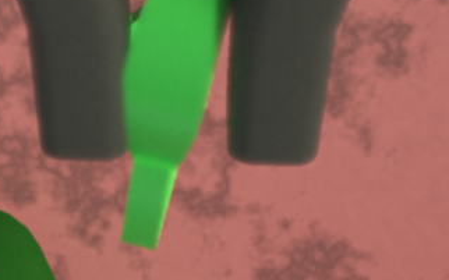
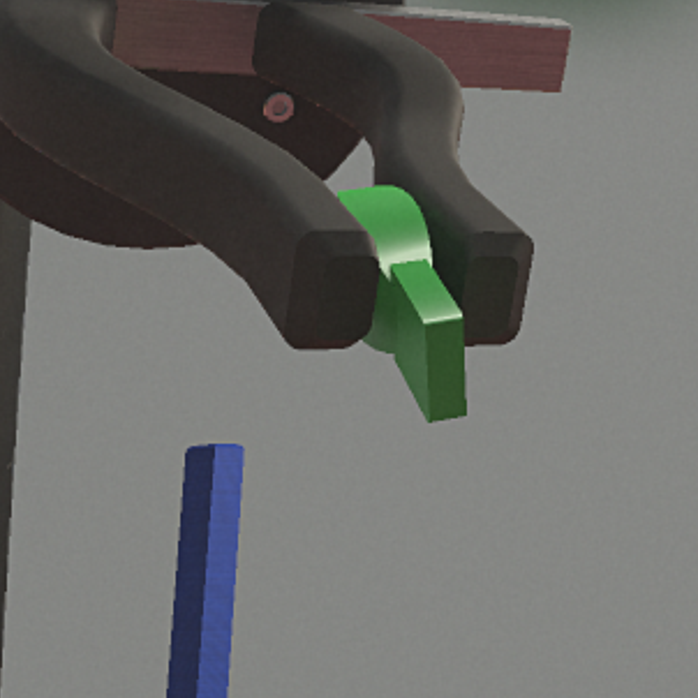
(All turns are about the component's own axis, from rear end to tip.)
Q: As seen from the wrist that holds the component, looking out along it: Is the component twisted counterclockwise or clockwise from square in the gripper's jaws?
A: Clockwise

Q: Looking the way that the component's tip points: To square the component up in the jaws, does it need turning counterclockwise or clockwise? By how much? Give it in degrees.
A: 11.5 deg counterclockwise
